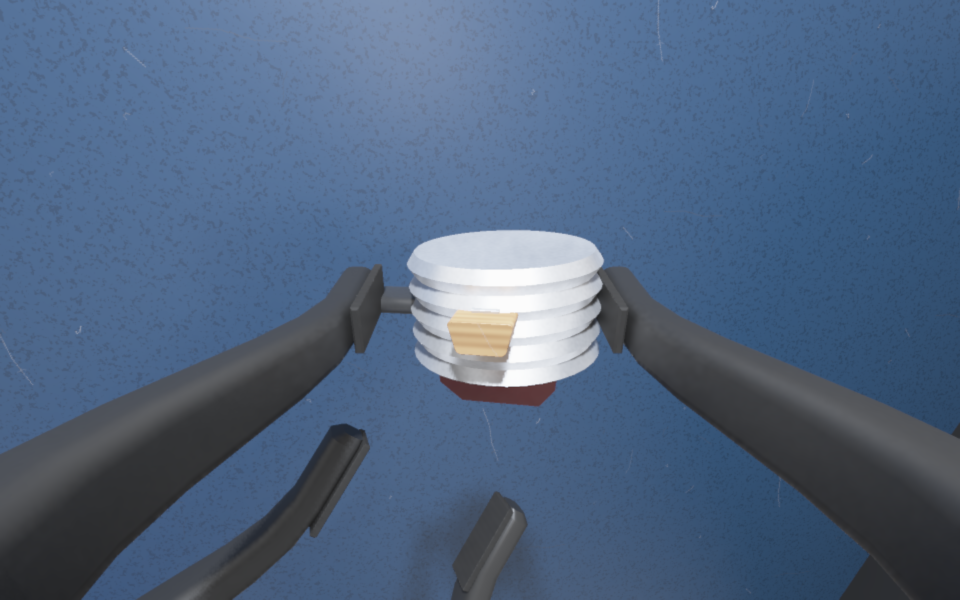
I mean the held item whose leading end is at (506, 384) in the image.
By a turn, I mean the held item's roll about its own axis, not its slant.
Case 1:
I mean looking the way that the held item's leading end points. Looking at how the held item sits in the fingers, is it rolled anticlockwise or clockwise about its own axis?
Clockwise
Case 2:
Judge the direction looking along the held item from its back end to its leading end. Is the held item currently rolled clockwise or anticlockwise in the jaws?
Clockwise
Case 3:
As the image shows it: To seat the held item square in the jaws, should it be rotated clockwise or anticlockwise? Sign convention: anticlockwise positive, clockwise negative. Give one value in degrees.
13
